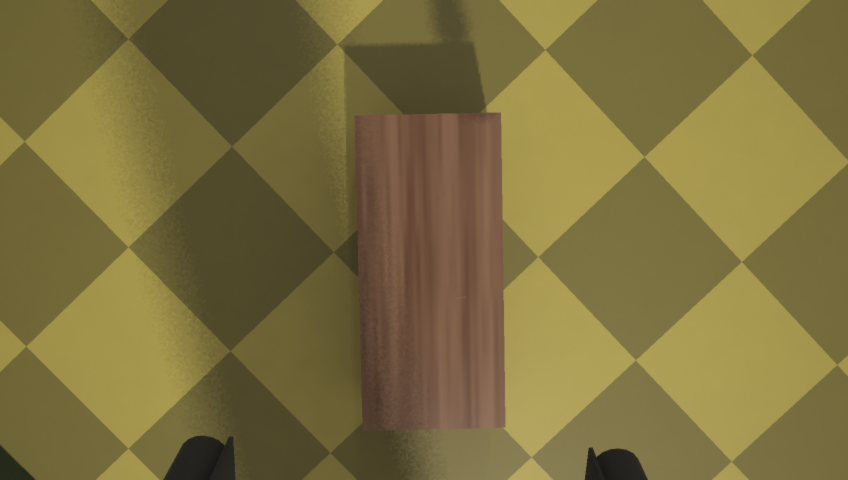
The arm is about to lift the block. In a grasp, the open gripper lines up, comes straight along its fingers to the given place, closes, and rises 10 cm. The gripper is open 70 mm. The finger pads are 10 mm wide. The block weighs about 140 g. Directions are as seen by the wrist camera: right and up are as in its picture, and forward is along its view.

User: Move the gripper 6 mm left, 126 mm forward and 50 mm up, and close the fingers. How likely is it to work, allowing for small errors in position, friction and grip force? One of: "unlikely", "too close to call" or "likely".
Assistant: too close to call

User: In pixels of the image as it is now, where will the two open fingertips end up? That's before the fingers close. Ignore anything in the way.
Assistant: (307, 222) and (494, 229)

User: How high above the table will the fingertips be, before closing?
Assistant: 25 mm
